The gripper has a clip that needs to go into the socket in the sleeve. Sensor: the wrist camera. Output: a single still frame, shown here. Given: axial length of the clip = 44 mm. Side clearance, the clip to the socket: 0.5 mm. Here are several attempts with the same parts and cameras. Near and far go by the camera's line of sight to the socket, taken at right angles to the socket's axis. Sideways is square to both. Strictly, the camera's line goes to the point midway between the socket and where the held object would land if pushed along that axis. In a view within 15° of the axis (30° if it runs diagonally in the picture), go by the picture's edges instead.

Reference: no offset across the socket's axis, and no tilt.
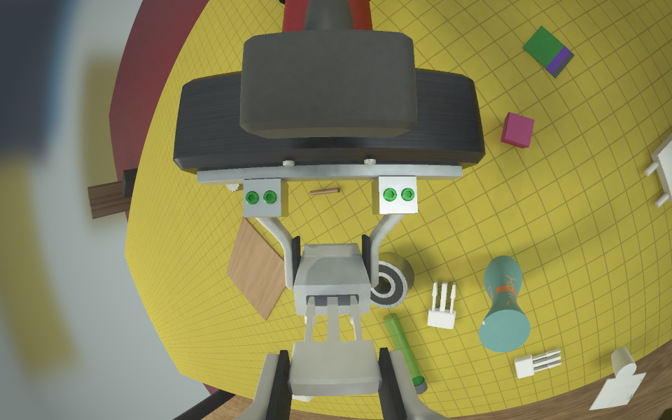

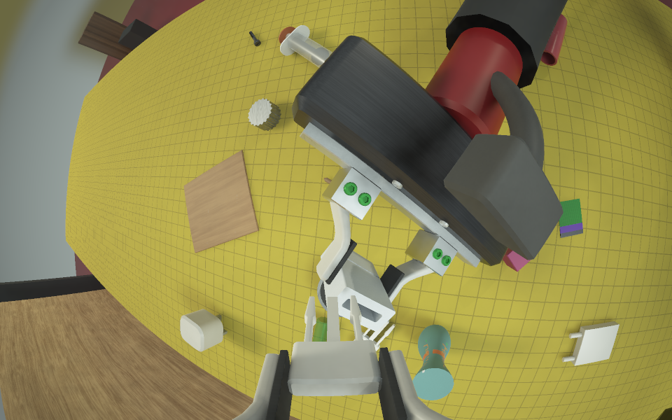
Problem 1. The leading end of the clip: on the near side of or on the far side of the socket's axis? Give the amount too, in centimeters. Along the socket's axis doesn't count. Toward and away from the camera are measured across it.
near side, 1.50 cm
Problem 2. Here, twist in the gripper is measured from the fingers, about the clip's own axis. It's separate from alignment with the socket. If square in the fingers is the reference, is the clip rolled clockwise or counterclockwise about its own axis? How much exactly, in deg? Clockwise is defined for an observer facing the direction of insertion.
0.0°
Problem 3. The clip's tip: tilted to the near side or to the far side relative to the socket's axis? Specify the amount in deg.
far side, 7.0°
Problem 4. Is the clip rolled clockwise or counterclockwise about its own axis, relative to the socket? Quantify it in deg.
counterclockwise, 37.5°
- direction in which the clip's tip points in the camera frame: [-0.03, -0.22, 0.98]

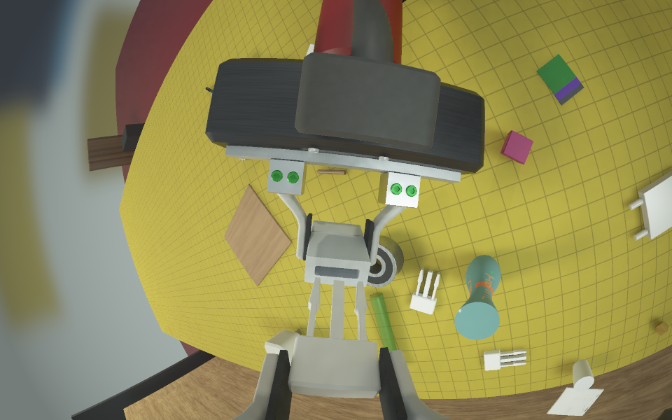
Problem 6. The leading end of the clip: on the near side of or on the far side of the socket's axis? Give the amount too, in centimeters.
near side, 0.86 cm
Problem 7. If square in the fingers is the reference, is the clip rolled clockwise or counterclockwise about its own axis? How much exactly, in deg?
clockwise, 6.1°
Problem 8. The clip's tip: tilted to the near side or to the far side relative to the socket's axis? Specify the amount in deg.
near side, 7.7°
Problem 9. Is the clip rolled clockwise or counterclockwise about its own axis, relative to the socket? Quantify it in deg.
counterclockwise, 1.0°
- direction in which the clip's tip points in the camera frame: [0.03, -0.44, 0.90]

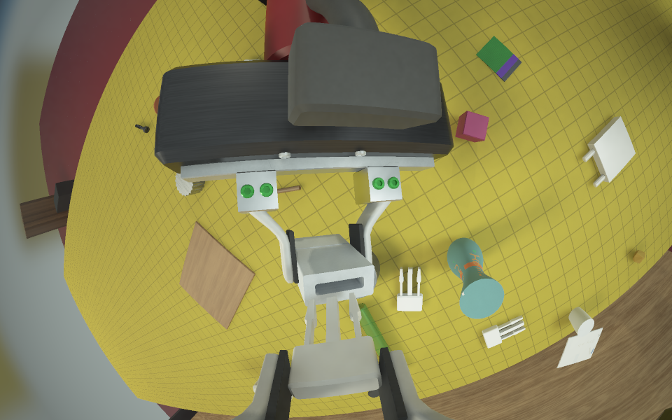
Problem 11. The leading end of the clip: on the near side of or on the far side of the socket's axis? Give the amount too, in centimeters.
far side, 0.12 cm
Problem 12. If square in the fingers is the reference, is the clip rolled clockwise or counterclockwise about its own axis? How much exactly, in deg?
counterclockwise, 9.7°
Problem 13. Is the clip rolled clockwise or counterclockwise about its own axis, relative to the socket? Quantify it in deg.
counterclockwise, 9.7°
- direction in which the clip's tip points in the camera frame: [-0.03, -0.22, 0.98]

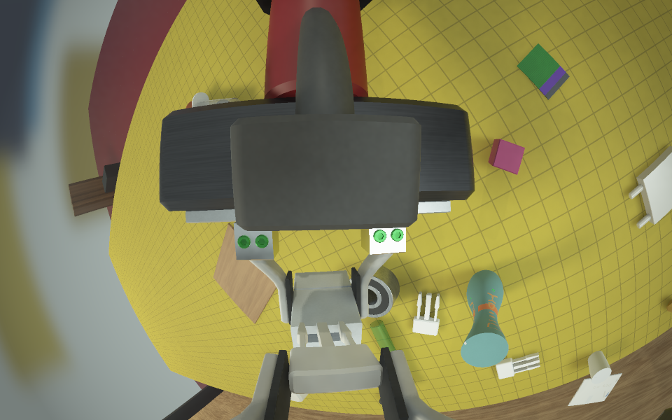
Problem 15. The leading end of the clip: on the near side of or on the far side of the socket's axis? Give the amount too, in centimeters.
near side, 0.76 cm
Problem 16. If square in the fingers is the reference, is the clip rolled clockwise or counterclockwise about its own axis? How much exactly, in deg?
clockwise, 1.1°
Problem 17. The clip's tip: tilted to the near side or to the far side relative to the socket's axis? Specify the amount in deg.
far side, 21.6°
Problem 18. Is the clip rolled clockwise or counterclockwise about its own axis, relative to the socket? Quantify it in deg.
clockwise, 3.2°
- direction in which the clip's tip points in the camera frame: [-0.14, 0.11, 0.98]

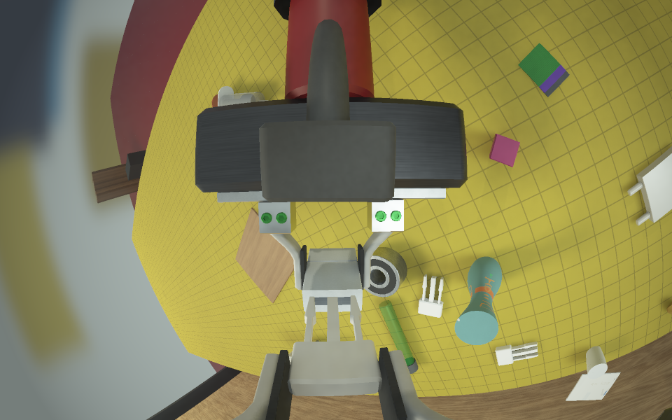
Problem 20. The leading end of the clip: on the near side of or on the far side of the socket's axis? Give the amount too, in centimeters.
near side, 1.81 cm
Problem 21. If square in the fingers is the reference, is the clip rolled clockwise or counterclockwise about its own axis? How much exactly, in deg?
0.0°
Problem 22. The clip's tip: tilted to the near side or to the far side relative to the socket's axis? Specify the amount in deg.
far side, 5.3°
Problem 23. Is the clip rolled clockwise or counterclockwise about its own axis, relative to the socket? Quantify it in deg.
0.0°
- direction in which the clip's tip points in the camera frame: [-0.03, -0.22, 0.98]

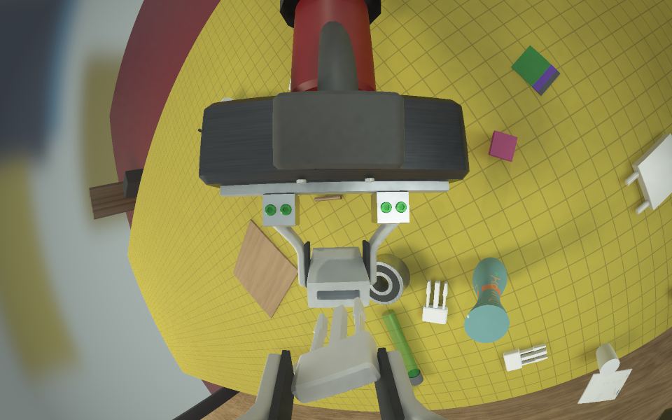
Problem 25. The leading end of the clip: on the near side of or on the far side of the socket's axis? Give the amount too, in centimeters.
near side, 0.56 cm
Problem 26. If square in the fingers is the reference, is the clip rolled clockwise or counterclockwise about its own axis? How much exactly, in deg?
counterclockwise, 27.6°
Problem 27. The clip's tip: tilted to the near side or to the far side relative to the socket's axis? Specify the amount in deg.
far side, 7.2°
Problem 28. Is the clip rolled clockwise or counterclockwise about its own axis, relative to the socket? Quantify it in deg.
counterclockwise, 27.9°
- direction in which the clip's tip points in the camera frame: [0.06, -0.10, 0.99]

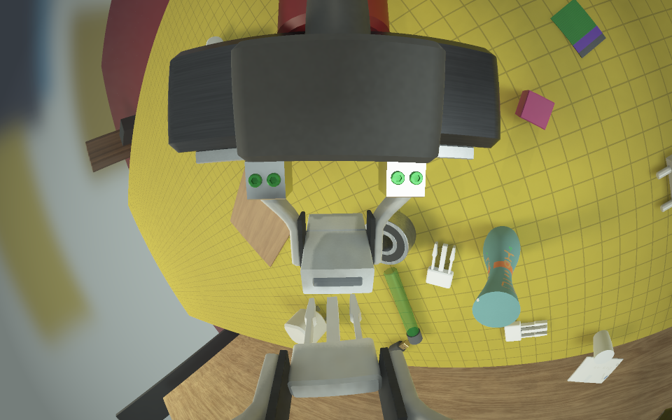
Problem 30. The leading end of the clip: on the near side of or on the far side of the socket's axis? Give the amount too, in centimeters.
far side, 0.16 cm
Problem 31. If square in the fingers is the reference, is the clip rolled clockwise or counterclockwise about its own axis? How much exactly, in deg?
counterclockwise, 5.1°
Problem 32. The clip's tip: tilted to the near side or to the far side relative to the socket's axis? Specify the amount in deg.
far side, 15.2°
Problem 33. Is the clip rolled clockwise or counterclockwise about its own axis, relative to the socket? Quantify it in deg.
counterclockwise, 5.1°
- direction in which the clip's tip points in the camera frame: [-0.03, -0.22, 0.98]
